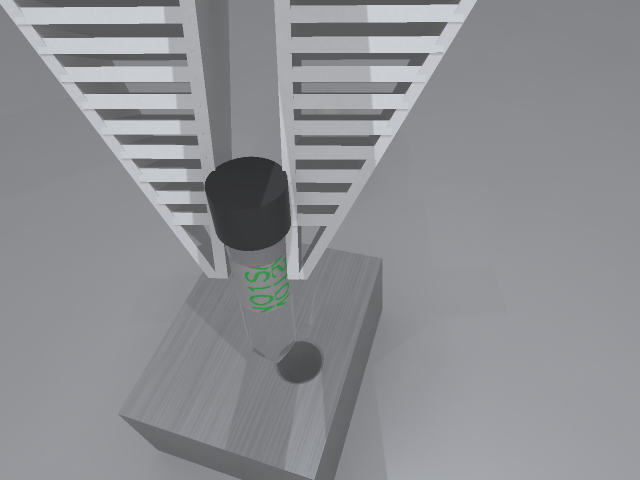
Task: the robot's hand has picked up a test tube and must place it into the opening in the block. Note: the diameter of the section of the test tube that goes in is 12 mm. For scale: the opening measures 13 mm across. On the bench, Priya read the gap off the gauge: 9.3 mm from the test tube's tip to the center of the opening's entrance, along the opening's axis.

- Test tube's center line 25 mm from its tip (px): (266, 302)
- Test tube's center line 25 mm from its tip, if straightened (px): (257, 306)
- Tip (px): (276, 358)
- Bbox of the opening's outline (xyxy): [276, 340, 321, 381]
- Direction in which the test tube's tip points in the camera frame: [0.02, 0.69, 0.72]
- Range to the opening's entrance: 13.8 cm
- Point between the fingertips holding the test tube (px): (260, 273)
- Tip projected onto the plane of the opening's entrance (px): (281, 373)
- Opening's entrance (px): (299, 360)
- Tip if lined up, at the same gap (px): (294, 344)
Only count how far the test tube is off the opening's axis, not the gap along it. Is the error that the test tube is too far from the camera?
No
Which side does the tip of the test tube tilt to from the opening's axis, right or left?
Left
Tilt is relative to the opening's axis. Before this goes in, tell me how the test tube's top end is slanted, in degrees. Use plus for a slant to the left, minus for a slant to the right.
-5°
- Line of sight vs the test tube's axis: 30°
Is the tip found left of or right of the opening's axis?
Left
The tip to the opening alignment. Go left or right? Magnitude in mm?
6 mm right
